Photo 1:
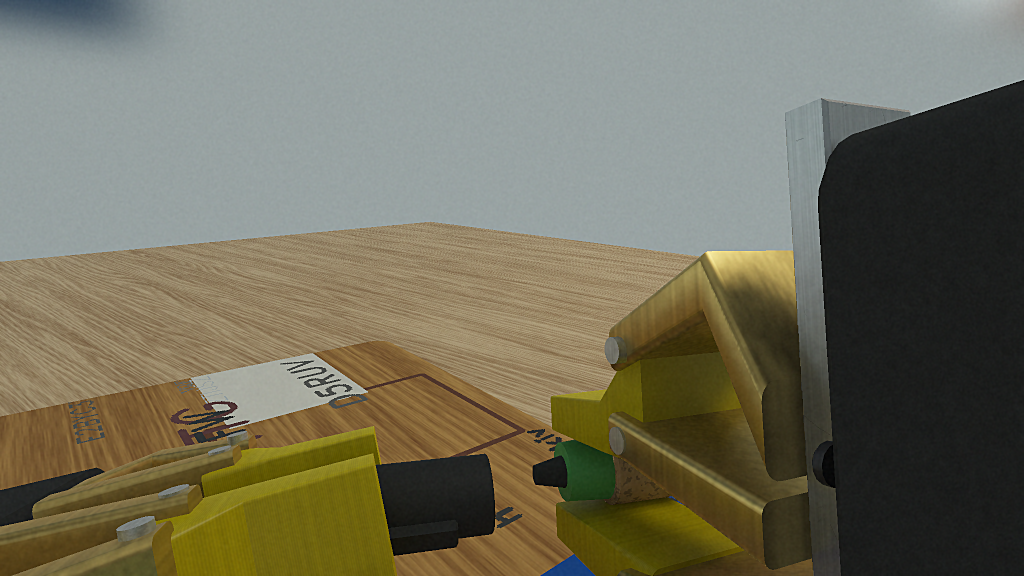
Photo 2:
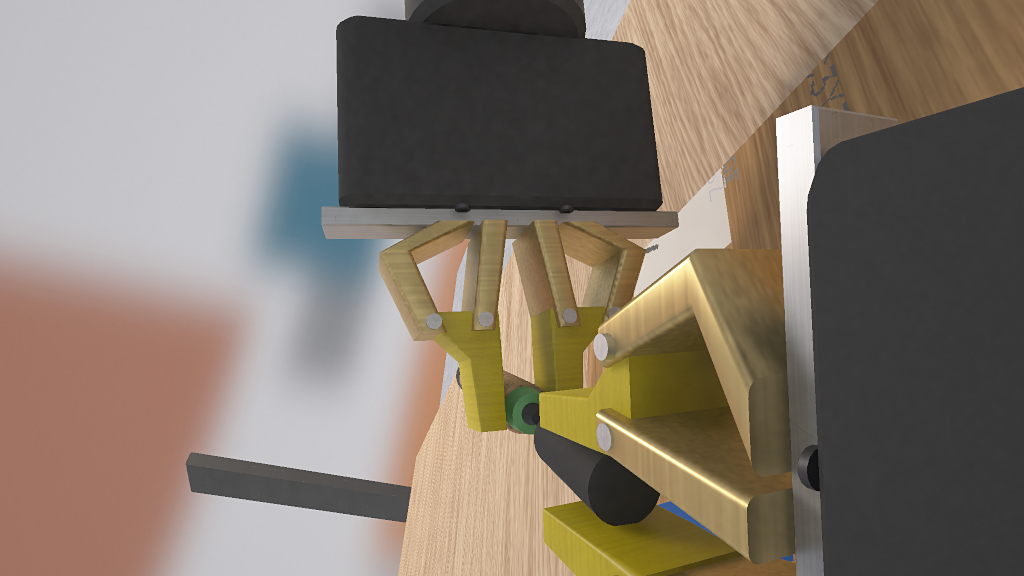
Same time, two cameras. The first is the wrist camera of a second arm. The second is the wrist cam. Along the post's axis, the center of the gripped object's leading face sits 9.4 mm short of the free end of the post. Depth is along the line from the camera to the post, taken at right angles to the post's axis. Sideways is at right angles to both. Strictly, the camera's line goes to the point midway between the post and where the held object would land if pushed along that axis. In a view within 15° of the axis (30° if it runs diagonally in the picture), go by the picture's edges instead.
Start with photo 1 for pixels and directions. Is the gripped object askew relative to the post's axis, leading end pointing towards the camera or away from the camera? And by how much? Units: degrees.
towards, 2°
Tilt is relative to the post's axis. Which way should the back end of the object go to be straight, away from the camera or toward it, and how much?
Toward the camera, 2 degrees.
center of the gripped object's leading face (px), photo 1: (489, 492)
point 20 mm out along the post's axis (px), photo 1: (440, 486)
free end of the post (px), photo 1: (534, 474)
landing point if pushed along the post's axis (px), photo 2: (551, 429)
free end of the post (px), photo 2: (538, 417)
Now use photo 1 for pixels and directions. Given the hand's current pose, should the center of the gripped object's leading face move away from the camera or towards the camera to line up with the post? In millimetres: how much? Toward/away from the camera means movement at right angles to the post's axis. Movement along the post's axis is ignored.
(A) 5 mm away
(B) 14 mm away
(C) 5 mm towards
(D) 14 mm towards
C
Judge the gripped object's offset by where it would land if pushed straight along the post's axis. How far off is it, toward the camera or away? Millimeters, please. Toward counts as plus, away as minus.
-5 mm
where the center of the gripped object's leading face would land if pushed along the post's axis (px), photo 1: (531, 487)
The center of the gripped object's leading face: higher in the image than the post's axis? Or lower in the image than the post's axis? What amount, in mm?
lower, 2 mm
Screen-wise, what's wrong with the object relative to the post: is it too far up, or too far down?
It's too far down on the screen.
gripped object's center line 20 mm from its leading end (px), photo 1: (393, 504)
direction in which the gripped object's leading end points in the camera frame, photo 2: [-0.26, -0.01, 0.97]
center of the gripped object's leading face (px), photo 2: (562, 436)
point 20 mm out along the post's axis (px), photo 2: (562, 433)
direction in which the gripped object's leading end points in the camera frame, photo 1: [0.98, -0.04, 0.21]
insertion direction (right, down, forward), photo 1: [0.97, -0.04, 0.25]
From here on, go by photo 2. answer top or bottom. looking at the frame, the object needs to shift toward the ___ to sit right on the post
top
